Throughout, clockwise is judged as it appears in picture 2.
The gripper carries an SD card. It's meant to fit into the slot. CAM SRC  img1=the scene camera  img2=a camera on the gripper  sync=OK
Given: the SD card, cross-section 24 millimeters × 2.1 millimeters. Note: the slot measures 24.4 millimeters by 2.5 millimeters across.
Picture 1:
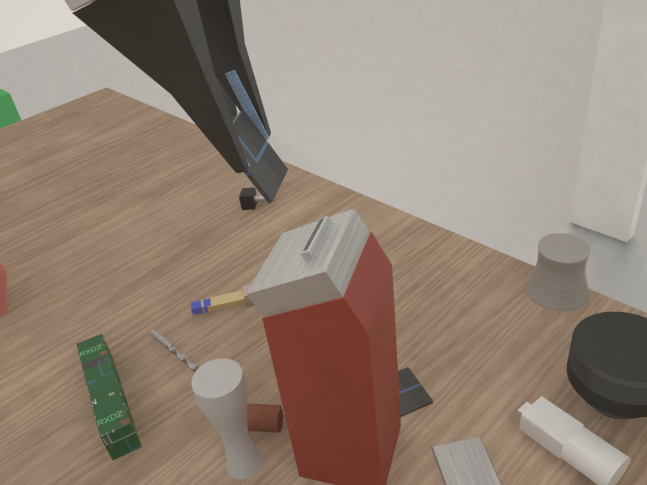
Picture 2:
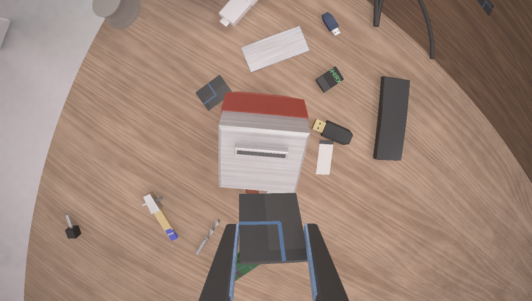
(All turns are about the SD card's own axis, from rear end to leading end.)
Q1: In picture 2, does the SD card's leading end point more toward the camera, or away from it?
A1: Away
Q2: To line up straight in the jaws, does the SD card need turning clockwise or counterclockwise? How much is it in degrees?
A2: 3° counterclockwise
